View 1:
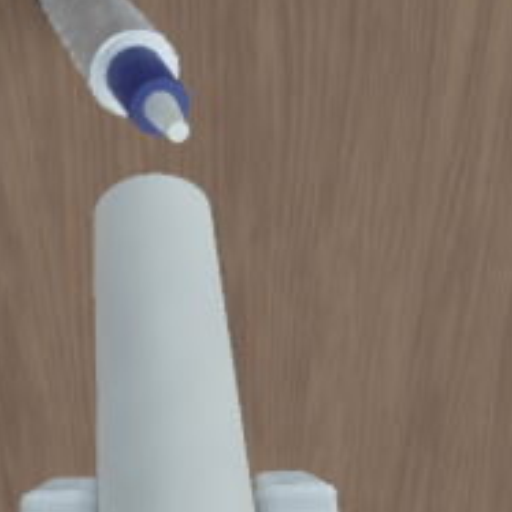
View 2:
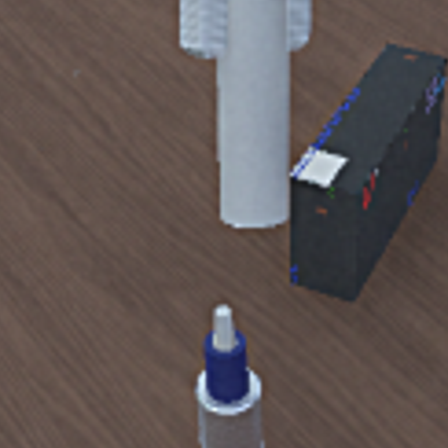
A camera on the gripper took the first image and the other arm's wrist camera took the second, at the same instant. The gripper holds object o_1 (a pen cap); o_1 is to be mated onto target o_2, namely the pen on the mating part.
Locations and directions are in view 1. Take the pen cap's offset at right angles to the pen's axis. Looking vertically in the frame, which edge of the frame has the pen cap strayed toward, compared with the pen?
The bottom edge

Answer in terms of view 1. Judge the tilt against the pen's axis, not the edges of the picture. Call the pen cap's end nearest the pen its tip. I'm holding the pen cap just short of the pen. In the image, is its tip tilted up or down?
Up

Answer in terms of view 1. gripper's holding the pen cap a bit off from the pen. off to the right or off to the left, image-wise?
to the left

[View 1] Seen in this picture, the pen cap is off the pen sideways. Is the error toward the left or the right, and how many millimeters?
Toward the left, 10.6 mm

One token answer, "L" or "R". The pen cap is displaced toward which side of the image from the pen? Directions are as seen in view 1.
L

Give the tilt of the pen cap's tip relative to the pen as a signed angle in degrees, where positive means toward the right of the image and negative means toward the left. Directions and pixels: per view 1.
+11°

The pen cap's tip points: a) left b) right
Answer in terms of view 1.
b

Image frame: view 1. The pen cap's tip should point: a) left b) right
a
